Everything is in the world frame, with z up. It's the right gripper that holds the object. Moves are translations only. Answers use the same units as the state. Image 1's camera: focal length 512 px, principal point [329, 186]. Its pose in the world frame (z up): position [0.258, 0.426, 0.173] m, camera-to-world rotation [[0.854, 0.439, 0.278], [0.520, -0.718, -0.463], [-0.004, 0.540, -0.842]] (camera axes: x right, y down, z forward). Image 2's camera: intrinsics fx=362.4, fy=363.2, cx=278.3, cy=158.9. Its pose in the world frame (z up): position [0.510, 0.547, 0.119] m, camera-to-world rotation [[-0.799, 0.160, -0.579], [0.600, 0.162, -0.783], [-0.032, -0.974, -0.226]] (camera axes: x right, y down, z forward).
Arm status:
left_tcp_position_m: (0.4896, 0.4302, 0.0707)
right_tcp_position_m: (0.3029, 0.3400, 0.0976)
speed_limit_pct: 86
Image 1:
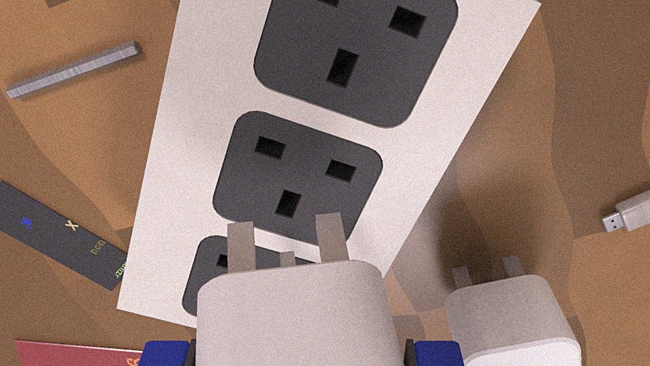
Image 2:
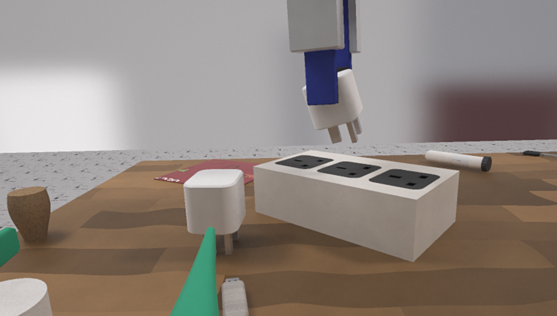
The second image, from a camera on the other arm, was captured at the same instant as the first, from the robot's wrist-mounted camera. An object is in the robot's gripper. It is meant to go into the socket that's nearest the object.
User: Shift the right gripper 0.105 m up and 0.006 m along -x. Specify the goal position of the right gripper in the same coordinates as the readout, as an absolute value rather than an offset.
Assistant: (0.2969, 0.3400, 0.2026)
